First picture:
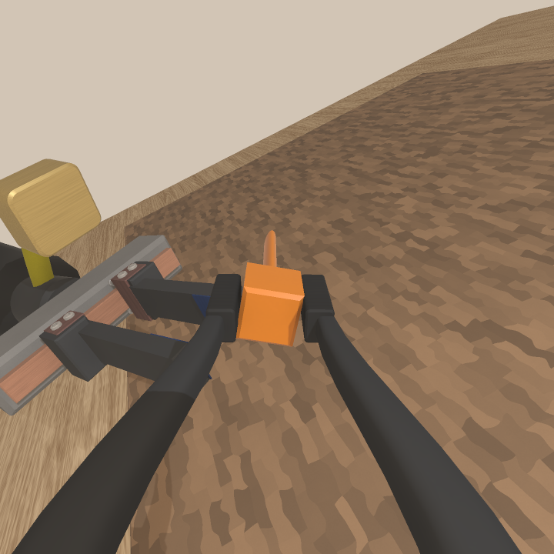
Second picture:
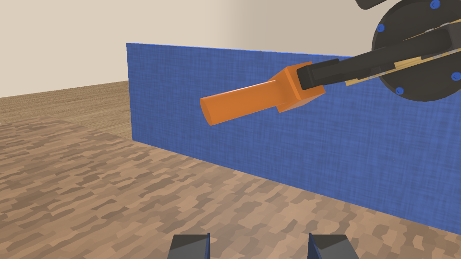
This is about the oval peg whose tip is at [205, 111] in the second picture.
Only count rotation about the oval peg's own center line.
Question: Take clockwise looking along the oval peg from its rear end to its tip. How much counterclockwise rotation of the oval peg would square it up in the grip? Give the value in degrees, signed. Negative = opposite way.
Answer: 10

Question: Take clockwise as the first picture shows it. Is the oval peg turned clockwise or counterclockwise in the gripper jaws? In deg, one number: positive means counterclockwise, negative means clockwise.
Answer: -10

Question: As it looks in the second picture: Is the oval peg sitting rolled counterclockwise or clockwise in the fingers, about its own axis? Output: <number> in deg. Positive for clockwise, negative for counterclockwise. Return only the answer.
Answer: -10

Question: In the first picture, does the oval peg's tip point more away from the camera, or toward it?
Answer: Away

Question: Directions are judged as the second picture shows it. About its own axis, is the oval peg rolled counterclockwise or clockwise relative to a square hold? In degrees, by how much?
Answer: 10° counterclockwise
